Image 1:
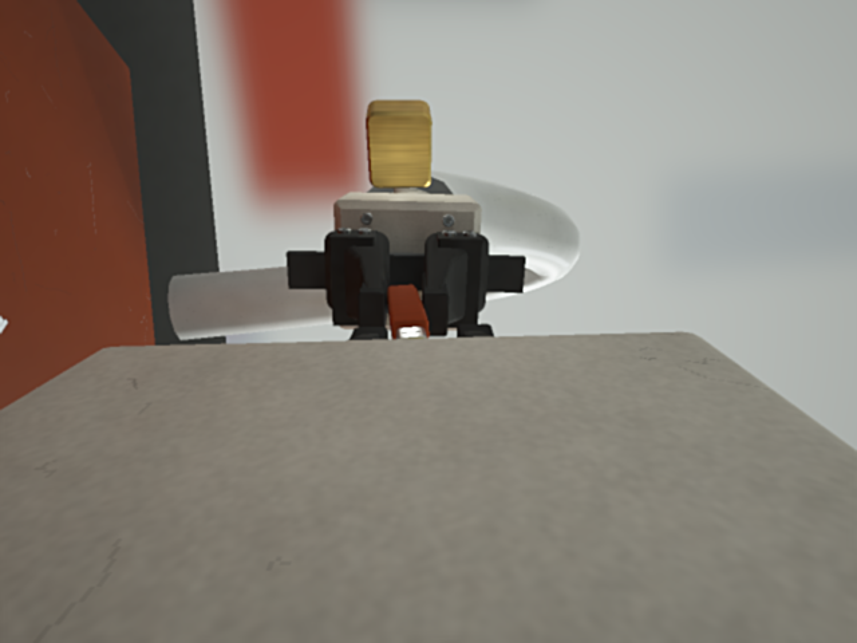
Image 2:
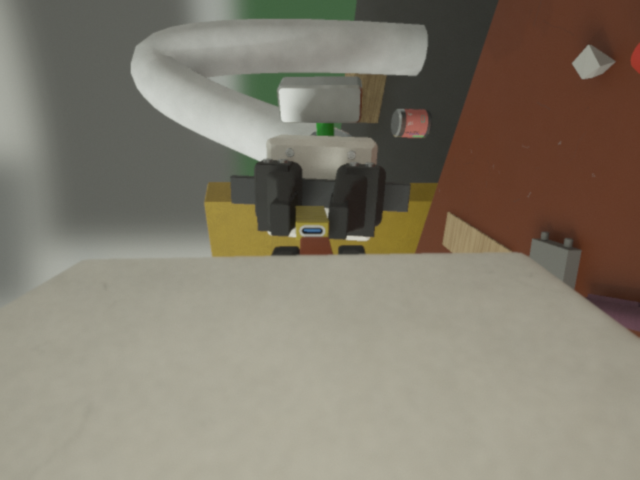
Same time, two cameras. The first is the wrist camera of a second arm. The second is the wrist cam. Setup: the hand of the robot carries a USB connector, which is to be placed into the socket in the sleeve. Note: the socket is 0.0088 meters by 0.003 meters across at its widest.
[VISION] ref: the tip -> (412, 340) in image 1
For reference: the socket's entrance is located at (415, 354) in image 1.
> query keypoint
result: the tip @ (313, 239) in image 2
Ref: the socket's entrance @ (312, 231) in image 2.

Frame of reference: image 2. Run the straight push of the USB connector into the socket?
Yes. It's lined up and straight, so push it straight in.
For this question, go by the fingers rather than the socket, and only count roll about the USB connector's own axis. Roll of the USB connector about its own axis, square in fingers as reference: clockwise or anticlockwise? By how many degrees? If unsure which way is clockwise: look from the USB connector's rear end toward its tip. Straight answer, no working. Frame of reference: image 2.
Clockwise, 4 degrees
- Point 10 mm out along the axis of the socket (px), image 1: (412, 340)
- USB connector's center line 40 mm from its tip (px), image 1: (402, 298)
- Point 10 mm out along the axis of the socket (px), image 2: (313, 239)
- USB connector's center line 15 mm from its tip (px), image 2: (315, 253)
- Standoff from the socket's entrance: 10 mm
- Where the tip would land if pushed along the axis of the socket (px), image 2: (312, 231)
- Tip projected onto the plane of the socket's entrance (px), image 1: (415, 354)
